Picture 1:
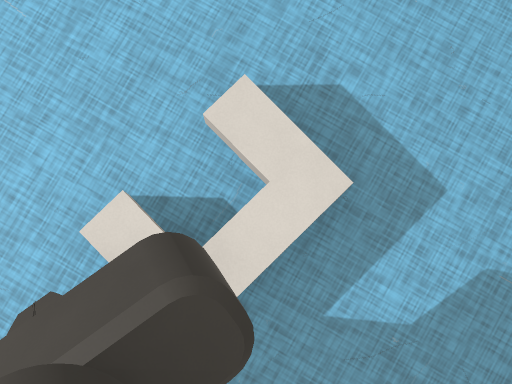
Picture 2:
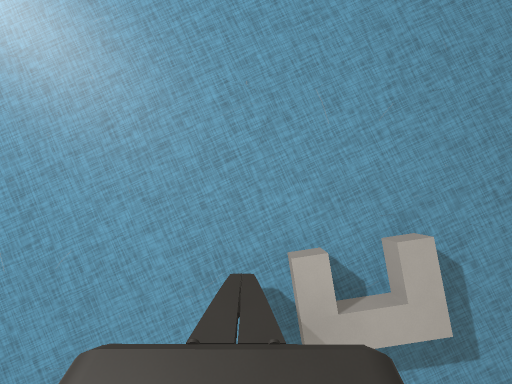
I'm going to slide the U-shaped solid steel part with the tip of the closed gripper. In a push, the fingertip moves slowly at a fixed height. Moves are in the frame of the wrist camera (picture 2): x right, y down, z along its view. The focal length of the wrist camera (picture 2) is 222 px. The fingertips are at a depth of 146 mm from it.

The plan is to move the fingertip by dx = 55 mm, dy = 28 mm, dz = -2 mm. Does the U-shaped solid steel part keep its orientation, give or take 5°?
No.
